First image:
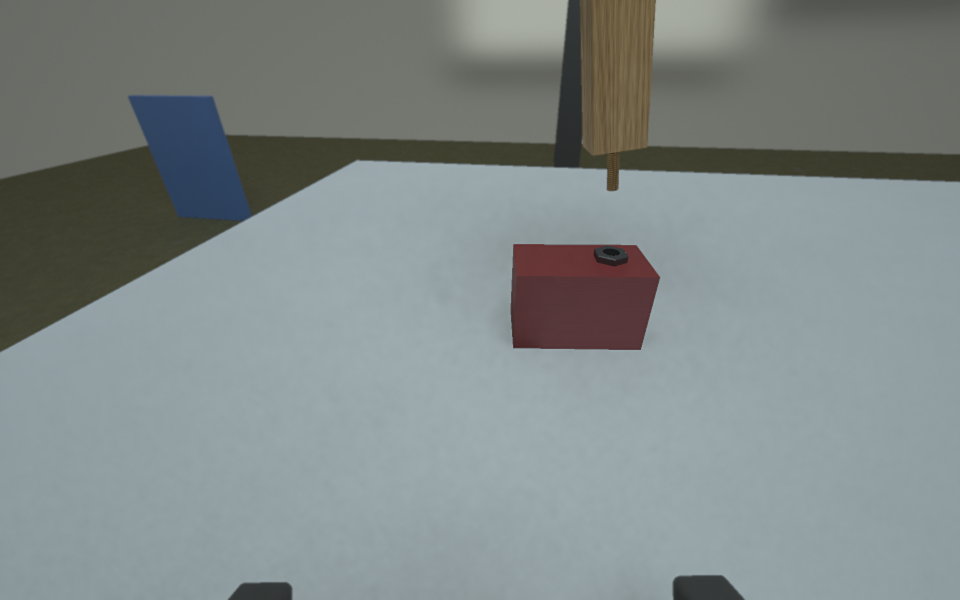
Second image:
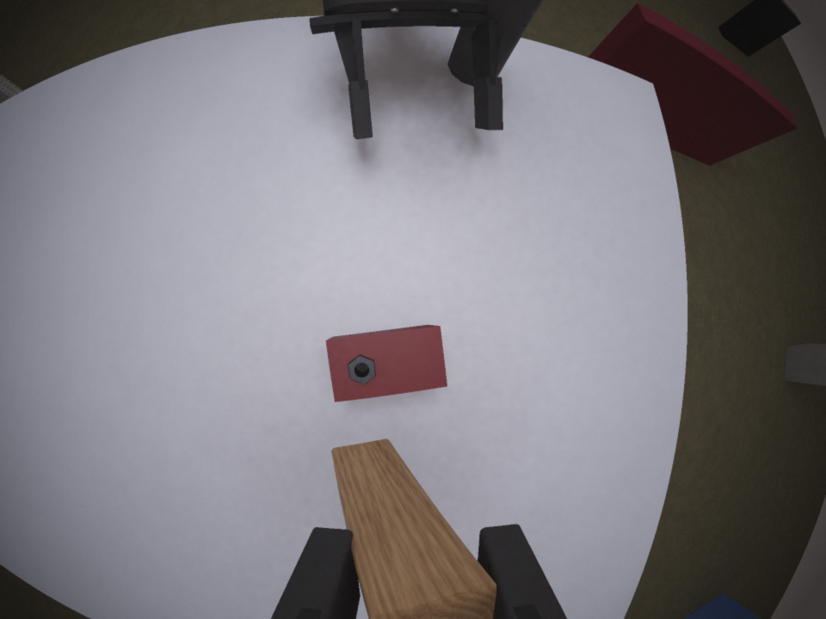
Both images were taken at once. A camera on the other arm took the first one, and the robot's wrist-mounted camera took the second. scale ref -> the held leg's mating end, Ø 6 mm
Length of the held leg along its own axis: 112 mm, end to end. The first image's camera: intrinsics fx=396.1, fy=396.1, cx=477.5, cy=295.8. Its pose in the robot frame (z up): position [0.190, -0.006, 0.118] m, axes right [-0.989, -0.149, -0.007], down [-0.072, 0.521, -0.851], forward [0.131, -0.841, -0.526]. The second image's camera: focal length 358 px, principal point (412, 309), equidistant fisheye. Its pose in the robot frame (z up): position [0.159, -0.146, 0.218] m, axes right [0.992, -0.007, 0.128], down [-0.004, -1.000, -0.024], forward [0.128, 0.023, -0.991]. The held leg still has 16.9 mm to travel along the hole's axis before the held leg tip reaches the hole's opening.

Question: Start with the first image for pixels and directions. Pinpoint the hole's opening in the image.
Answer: (611, 252)
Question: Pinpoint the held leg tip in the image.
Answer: (612, 189)
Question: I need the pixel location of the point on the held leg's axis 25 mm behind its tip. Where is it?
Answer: (613, 136)
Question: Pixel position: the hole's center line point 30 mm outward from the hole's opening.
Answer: (623, 184)
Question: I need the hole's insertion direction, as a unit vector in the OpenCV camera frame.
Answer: [0.01, 0.85, 0.53]
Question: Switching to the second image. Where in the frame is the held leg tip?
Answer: (358, 452)
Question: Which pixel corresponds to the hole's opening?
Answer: (361, 370)
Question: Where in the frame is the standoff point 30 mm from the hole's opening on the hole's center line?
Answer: (360, 380)
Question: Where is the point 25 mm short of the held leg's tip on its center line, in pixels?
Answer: (366, 473)
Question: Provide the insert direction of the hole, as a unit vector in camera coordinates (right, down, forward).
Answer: [-0.13, 0.02, 0.99]
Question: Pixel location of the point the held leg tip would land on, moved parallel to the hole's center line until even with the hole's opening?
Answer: (358, 440)
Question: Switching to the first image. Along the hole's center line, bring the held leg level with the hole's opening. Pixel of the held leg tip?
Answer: (607, 222)
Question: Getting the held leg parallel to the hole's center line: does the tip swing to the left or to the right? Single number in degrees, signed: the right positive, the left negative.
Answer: -8.3
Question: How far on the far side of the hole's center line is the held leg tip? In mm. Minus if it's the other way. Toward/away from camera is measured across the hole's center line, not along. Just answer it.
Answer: 36.7
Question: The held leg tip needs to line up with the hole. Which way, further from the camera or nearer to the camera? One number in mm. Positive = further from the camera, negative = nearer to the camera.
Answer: -36.7
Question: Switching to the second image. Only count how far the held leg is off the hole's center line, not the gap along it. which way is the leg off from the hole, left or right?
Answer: left
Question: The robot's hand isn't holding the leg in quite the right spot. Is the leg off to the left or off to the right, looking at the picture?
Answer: It's off to the left.
